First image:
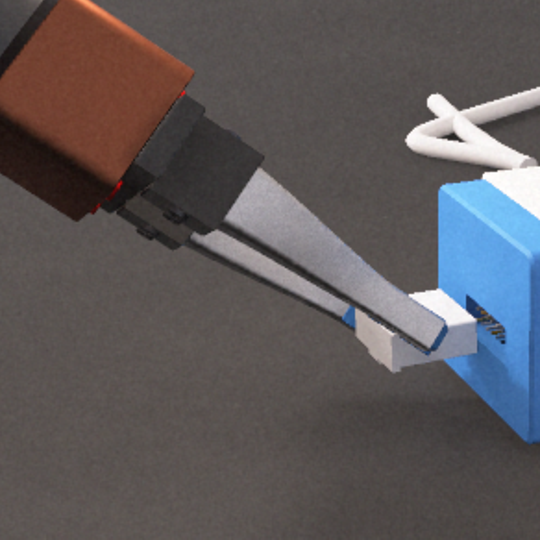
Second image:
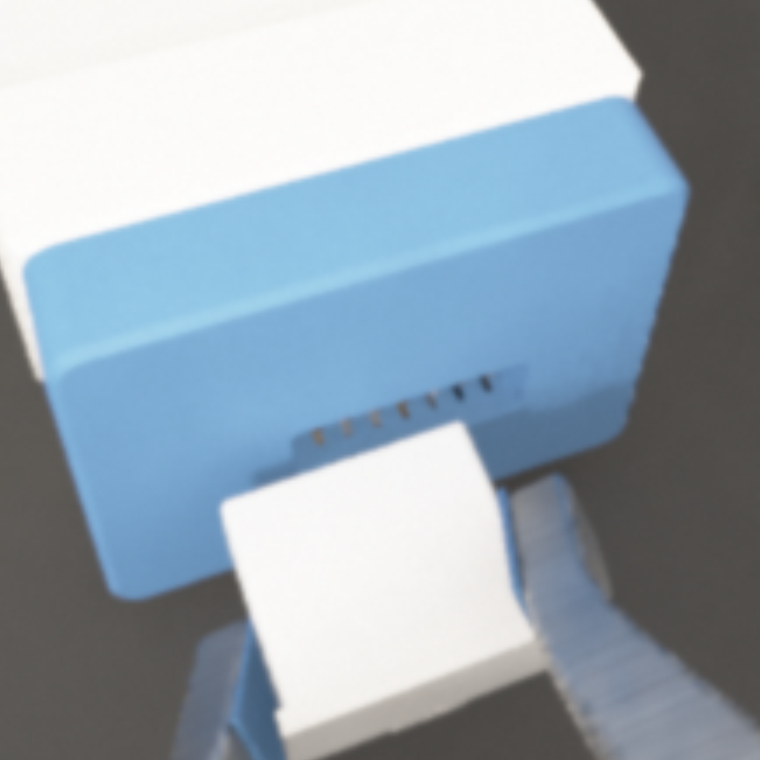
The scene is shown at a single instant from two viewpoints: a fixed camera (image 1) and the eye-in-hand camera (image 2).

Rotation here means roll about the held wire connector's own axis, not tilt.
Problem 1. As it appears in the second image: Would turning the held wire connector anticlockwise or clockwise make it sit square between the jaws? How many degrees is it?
anticlockwise, 22°
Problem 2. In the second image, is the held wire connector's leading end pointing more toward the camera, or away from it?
away
